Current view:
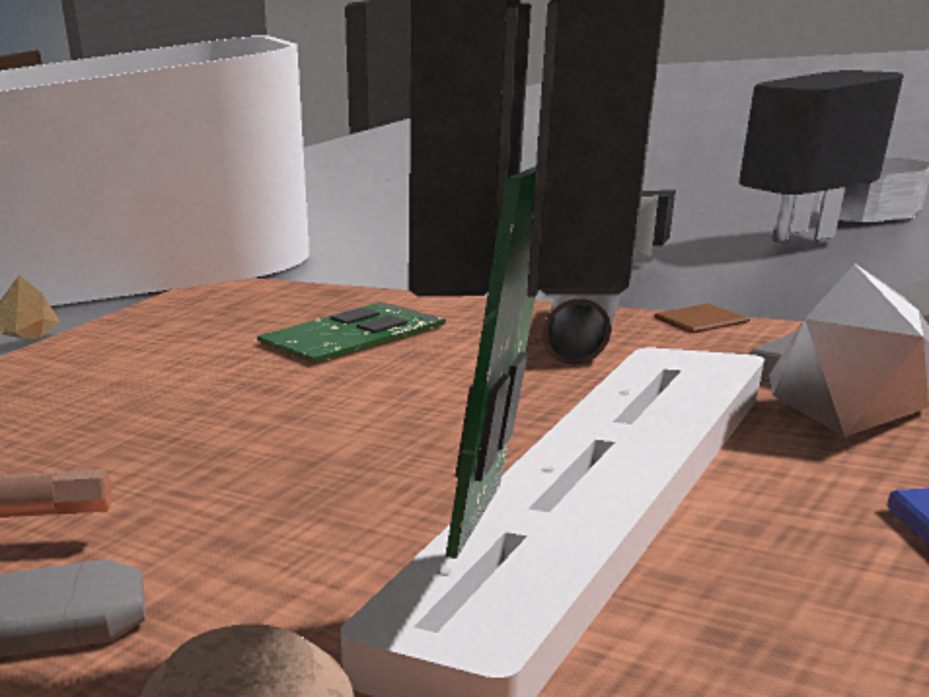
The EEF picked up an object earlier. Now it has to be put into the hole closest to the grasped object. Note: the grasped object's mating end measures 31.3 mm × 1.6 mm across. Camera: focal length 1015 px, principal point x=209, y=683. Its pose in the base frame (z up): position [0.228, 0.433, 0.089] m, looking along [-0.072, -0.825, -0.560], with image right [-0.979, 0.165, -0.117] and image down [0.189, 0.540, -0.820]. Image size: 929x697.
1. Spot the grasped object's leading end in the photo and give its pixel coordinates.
x=474, y=519
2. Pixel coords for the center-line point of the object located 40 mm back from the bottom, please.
x=526, y=221
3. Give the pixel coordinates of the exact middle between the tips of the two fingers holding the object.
x=520, y=286
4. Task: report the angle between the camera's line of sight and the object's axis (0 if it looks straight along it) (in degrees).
68.8 deg
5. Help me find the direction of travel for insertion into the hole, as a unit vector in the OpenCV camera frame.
[0.12, 0.82, 0.56]
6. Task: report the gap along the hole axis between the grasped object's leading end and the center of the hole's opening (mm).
12 mm
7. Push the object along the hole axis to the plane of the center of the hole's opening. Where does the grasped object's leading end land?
x=472, y=591
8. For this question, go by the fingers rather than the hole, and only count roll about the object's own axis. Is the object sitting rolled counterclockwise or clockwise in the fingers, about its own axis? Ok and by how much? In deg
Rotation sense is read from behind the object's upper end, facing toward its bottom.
Clockwise, 2.6 deg
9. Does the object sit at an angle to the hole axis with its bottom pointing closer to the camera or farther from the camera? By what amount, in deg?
Closer, 4.6 deg
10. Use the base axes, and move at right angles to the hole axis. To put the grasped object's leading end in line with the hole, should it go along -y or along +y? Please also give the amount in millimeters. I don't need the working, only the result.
-y, 4 mm
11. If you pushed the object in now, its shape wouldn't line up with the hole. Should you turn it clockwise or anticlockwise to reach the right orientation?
Turn it clockwise.
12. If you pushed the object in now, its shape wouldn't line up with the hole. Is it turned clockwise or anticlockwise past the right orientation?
It's turned anticlockwise past it.
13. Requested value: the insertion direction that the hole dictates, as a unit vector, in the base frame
[0.00, 0.00, -1.00]
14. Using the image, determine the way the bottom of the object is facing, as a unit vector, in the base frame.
[0.15, 0.02, -0.99]
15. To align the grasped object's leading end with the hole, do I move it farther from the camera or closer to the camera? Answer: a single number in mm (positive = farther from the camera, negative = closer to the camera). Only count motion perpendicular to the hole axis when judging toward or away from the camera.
4
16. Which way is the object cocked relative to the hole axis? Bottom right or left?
Left
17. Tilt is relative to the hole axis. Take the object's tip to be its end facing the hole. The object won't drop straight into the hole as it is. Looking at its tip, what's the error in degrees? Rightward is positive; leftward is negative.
-7.5°
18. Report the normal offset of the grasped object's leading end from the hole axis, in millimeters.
4 mm
